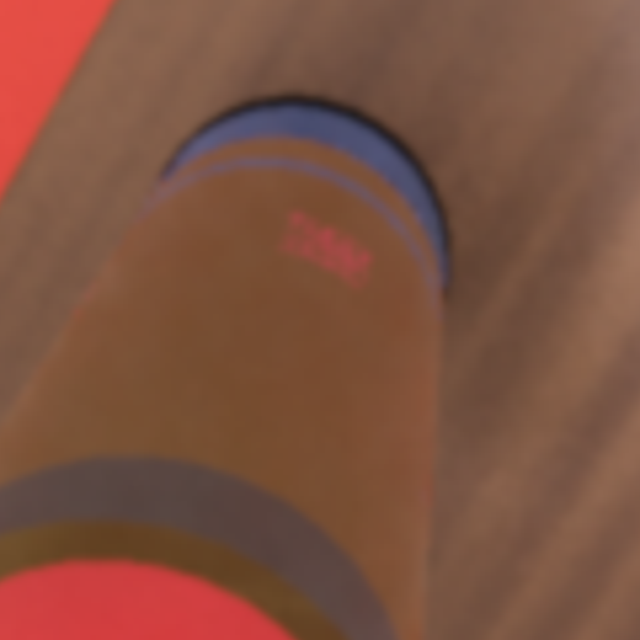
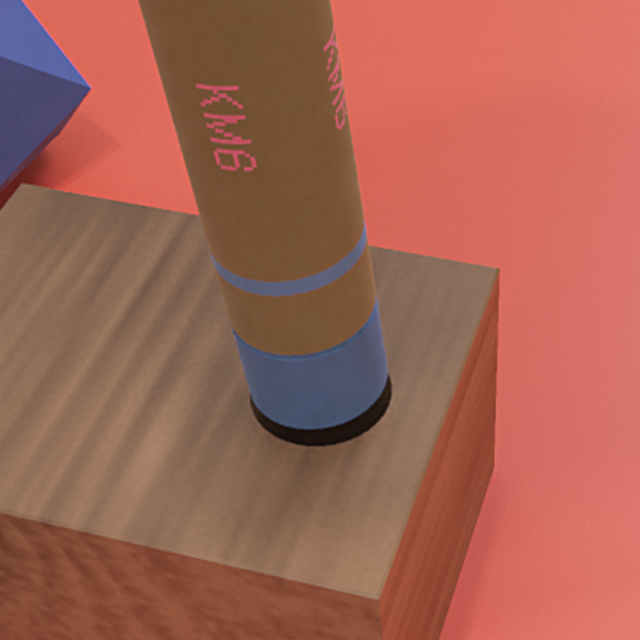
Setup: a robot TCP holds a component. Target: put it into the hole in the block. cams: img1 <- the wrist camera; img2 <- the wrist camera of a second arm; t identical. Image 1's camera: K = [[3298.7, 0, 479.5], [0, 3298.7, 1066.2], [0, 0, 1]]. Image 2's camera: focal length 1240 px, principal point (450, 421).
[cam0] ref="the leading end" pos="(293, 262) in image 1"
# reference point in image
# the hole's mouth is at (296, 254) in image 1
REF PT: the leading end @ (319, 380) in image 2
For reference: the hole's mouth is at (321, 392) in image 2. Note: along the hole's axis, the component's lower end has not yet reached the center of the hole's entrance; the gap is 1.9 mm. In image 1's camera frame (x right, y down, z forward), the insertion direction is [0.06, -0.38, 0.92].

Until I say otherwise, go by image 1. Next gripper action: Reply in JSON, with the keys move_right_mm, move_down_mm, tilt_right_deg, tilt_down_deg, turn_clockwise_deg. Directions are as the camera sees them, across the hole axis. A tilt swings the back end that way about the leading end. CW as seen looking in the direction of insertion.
{"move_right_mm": 0.0, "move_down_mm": -0.1, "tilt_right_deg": -3, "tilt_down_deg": 0, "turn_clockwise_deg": 0}
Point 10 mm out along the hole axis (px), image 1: (276, 282)
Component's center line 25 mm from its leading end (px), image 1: (266, 343)
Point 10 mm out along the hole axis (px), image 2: (313, 334)
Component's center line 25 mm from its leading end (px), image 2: (285, 223)
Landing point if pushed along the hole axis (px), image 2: (321, 391)
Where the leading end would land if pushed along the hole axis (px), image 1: (297, 257)
